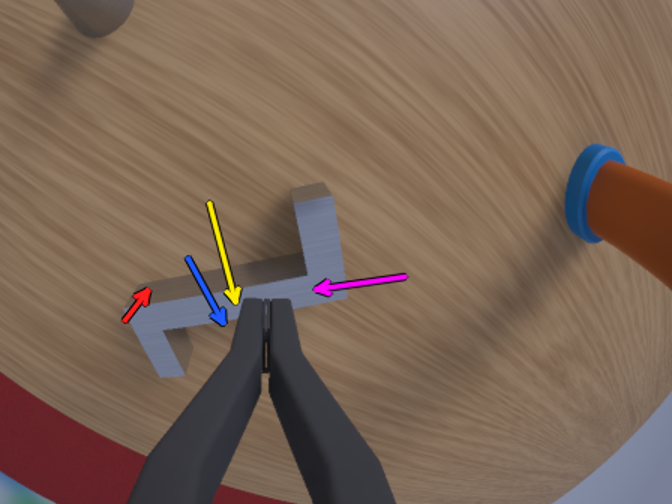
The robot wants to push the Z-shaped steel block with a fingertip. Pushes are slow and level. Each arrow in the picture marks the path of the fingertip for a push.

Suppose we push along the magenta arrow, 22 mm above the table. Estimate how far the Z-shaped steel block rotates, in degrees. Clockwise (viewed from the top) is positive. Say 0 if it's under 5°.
0
